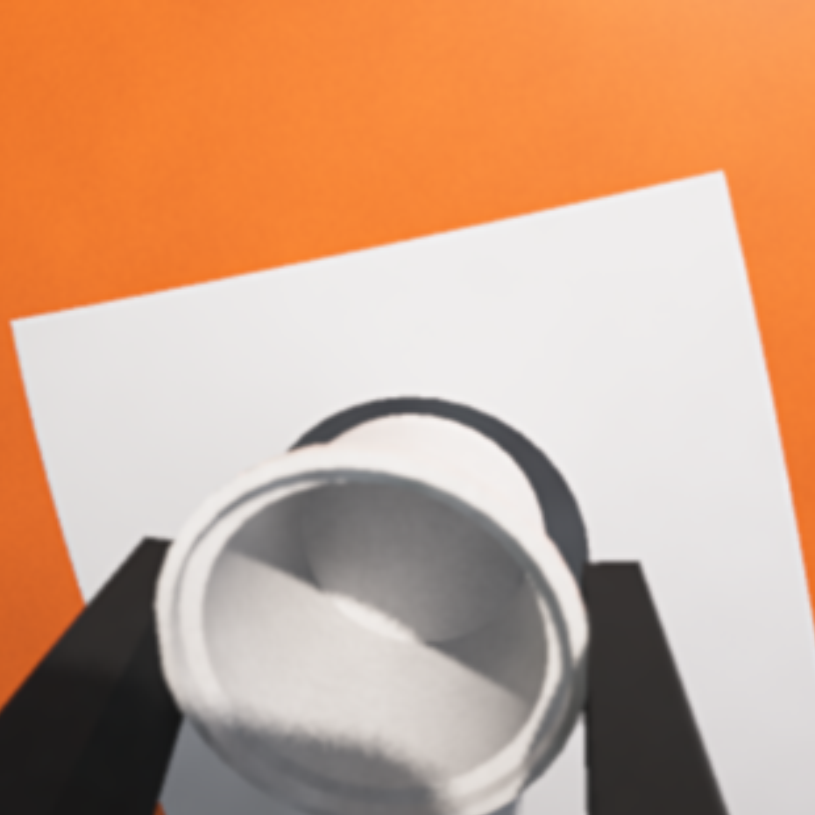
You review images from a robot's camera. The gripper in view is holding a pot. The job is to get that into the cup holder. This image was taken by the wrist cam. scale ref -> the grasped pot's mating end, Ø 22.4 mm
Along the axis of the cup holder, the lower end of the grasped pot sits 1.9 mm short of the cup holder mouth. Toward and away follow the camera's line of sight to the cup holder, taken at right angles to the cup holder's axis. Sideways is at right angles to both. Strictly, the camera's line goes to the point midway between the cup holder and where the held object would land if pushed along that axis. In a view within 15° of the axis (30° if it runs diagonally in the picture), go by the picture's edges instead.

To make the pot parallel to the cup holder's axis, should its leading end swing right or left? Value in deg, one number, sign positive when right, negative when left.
0

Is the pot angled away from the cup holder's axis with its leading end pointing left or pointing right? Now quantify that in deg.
0°

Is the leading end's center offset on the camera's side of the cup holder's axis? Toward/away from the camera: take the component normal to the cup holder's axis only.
Yes
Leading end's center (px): (416, 536)
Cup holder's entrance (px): (418, 559)
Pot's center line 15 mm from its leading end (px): (389, 600)
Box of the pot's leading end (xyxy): [295, 415, 542, 646]
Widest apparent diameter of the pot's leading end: 251 px
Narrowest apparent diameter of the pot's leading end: 226 px
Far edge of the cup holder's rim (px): (364, 691)
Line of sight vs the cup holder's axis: 22°
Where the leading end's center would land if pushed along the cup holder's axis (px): (419, 529)
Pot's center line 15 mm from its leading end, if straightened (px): (389, 600)
